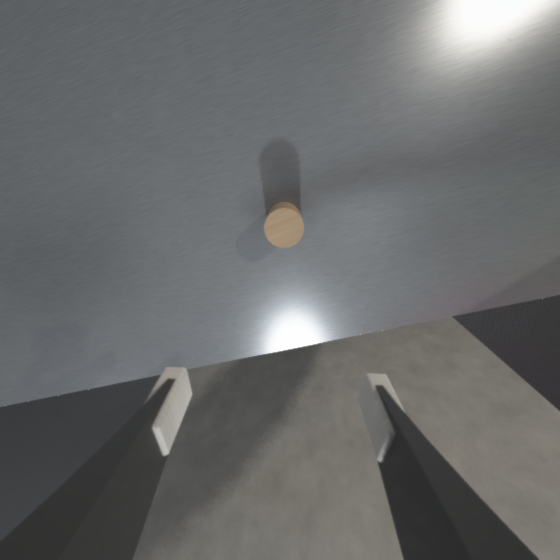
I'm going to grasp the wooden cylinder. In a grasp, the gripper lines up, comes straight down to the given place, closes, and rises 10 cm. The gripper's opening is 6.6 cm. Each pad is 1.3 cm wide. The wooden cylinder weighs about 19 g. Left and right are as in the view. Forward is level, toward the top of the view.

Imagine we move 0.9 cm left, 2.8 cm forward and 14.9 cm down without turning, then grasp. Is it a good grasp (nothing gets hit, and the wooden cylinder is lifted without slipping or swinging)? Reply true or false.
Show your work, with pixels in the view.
Open fingertips: [234, 223] and [305, 225]
Their height above the table: 1.4 cm
Way in: clear.
The fingers overlap it by 2.1 cm from their tips.
Width at the pads: 3.3 cm
Once gripped, the pads press on it head-on.
Weight: about 19 g
Center of mass: [284, 224], 0.2 cm horizontally from the middle of where it's gripped
The pads can hold that.
Answer: true

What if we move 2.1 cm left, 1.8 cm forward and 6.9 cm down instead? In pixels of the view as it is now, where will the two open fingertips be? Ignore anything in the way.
[193, 267] and [297, 271]

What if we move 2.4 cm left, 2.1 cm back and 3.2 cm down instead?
[175, 357] and [293, 361]
